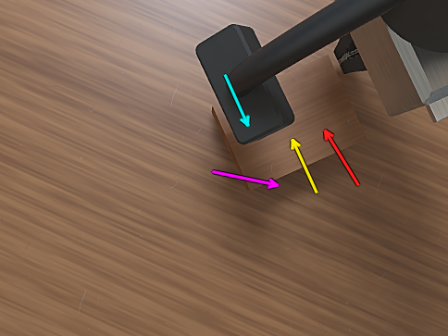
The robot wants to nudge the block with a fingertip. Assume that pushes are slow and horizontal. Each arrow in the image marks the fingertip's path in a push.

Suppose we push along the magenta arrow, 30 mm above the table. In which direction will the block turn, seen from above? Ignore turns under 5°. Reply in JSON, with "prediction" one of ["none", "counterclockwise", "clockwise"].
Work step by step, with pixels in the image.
The push goes from (213, 171) to (277, 185).
In the image, it goes mostly right.
The center of mass is at (285, 124).
The push's line passes below the center of mass.
Pushing right, below the center of mass, turns it counterclockwise.
Answer: {"prediction": "counterclockwise"}
